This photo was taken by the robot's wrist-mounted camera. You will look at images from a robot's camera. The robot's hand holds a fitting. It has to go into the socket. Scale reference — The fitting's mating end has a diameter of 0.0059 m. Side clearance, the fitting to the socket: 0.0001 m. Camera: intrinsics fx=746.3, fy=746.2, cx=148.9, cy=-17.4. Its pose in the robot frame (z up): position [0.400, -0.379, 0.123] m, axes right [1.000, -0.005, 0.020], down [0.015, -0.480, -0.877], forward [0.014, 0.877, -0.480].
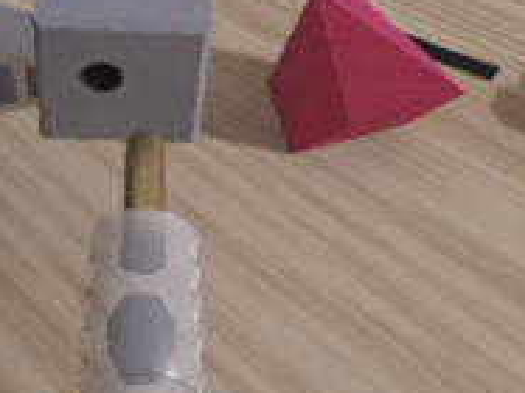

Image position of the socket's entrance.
[101, 77]

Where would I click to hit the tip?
[144, 143]

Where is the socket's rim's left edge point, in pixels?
[82, 76]

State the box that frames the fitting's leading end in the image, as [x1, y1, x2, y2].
[124, 130, 164, 156]

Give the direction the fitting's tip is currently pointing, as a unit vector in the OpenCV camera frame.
[0.01, -0.61, 0.79]

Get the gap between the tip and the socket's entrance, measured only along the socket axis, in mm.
11.6 mm

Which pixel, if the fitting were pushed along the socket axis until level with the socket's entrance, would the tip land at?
[145, 86]

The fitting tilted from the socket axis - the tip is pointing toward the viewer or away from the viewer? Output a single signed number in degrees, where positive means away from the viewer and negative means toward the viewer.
0

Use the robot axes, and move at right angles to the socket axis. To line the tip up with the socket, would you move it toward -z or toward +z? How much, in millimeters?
+z, 1.8 mm

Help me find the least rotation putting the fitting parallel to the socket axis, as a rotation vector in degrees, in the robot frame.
[0, 0, 0]

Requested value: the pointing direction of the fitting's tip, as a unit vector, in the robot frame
[0.01, 0.99, 0.16]

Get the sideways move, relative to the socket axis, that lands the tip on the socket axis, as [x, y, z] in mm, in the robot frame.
[-7.0, -0.2, 1.8]

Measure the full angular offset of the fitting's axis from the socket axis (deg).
0°
